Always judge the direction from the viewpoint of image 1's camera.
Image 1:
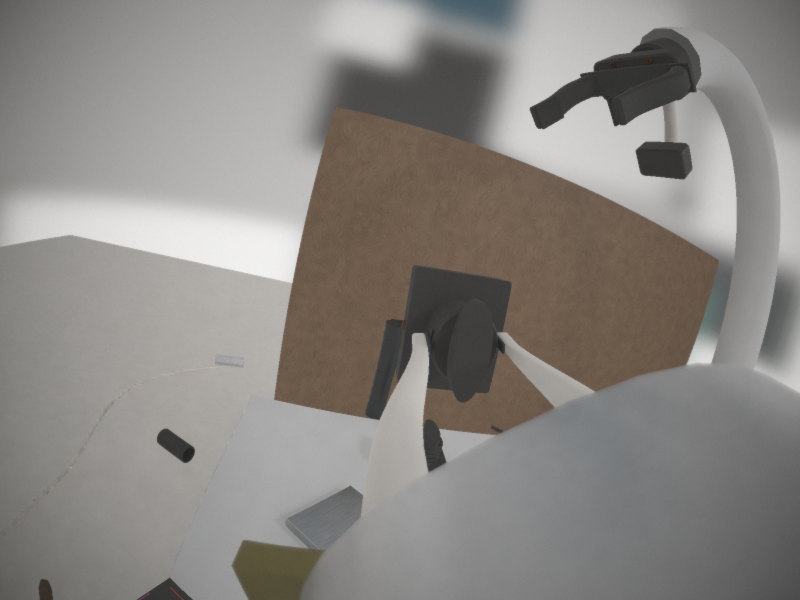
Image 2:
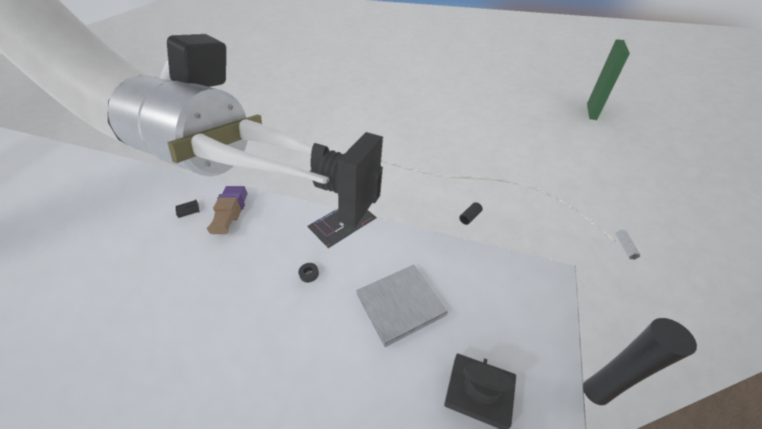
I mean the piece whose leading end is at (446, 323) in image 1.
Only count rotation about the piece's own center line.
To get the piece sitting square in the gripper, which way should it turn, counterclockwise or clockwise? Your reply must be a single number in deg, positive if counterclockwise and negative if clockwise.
9
